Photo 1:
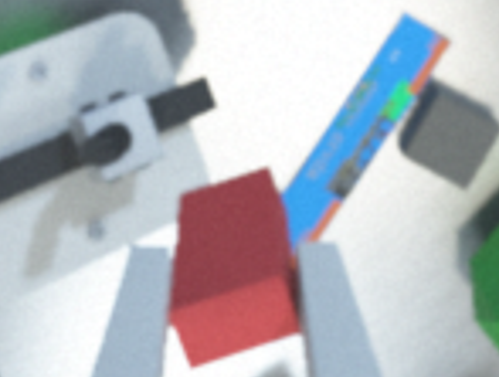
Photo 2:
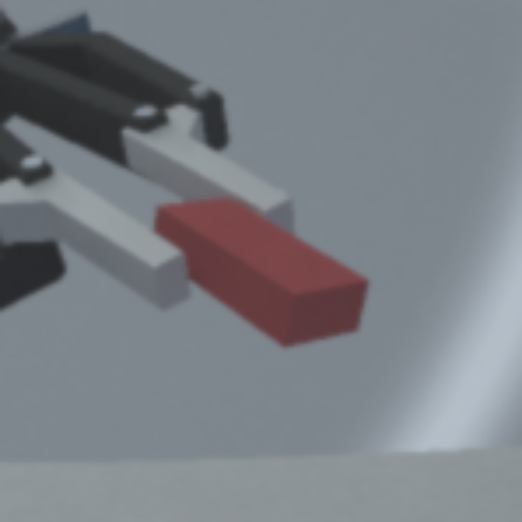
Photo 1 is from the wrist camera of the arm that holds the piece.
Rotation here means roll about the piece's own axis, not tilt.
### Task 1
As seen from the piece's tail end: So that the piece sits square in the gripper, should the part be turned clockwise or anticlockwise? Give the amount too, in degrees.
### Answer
19° clockwise

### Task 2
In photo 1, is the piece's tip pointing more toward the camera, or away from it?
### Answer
away
